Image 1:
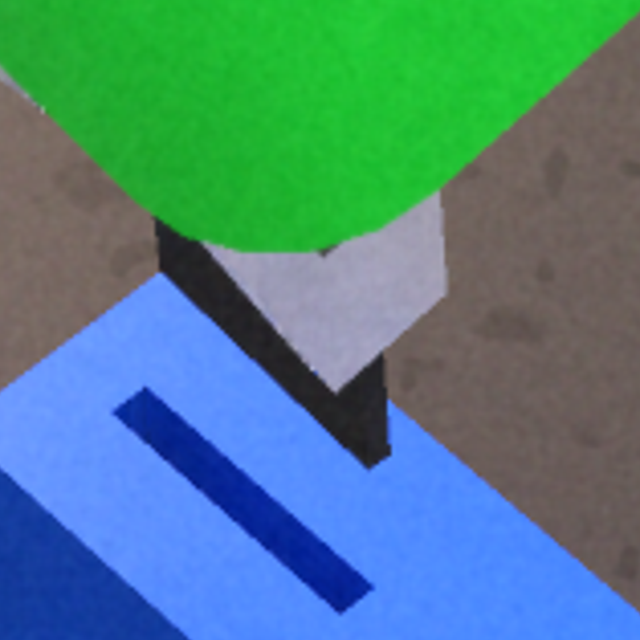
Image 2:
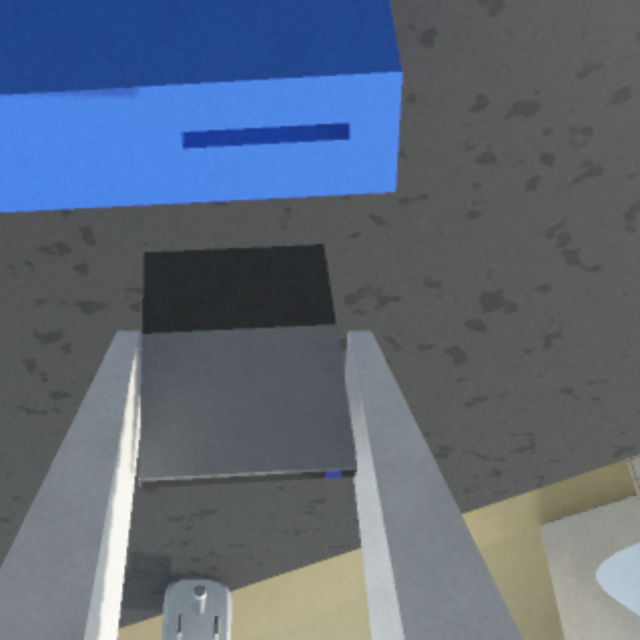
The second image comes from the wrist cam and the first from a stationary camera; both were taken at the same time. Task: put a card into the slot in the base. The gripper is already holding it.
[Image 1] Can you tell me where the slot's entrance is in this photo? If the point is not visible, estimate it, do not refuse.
(241, 498)
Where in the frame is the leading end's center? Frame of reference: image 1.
(273, 363)
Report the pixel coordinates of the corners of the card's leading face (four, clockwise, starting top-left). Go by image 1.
(160, 273), (182, 259), (391, 456), (368, 472)
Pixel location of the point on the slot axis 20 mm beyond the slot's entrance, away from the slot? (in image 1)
(237, 342)
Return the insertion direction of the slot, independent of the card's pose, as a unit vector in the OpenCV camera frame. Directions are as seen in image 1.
[-0.01, 0.66, 0.76]
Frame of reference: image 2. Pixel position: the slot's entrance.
(265, 135)
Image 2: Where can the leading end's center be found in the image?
(234, 252)
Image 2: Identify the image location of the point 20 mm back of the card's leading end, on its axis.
(242, 383)
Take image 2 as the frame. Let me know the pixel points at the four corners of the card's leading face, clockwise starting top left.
(144, 251), (323, 243), (323, 253), (145, 261)
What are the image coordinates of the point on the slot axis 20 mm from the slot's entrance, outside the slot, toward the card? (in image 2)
(267, 239)
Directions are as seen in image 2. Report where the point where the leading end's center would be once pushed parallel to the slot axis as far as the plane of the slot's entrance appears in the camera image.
(235, 135)
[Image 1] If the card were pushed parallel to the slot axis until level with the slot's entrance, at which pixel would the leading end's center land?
(276, 538)
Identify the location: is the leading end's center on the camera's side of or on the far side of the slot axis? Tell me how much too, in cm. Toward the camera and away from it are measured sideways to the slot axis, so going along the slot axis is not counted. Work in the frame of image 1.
0.37 cm to the camera's side
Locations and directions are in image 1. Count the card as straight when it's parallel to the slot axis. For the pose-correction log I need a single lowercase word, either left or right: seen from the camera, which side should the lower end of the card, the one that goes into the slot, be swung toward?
left
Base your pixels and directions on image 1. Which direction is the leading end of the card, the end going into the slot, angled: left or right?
right
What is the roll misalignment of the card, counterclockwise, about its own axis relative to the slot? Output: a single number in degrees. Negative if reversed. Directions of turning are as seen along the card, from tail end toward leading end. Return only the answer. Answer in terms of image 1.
-4
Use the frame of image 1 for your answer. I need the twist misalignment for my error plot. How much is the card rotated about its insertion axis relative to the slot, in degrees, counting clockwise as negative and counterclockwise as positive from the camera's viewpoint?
-4°
